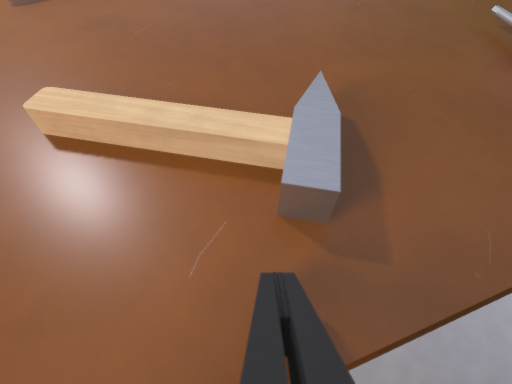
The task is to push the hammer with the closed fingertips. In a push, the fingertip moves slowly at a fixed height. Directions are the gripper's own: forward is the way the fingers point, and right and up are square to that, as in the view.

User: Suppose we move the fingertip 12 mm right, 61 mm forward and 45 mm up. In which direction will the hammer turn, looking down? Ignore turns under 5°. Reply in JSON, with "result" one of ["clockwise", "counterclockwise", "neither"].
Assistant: {"result": "neither"}

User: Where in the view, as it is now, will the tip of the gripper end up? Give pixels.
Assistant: [291, 155]

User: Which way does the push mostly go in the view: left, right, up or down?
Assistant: up

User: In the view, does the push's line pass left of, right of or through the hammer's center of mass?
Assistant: Through it

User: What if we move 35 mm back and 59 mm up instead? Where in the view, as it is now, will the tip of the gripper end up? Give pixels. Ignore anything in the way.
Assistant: [297, 152]

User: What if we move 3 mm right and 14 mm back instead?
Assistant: [288, 311]

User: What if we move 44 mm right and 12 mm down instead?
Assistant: [381, 314]
